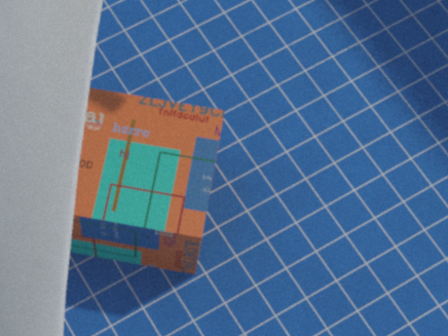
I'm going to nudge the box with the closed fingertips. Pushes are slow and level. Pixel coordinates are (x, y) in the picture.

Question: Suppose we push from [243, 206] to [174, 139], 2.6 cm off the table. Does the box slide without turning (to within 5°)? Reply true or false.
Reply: false
